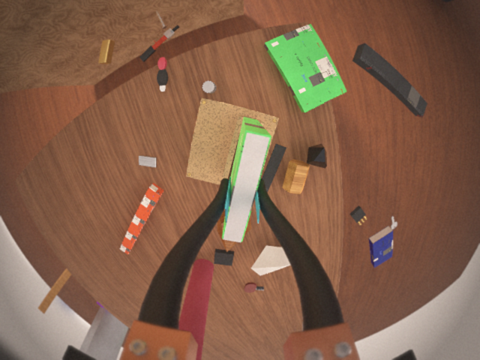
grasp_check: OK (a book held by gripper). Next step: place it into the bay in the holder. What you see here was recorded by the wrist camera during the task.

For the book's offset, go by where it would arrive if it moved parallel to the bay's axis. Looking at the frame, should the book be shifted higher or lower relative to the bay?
Lower

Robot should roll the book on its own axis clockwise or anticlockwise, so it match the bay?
clockwise

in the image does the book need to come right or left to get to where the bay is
left

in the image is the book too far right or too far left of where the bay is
too far right

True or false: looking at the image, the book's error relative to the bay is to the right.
True

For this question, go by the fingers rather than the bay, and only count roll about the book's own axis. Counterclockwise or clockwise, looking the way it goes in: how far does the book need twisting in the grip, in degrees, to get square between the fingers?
counterclockwise, 12 degrees

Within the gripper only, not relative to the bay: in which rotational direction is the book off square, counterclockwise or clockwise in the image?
Clockwise
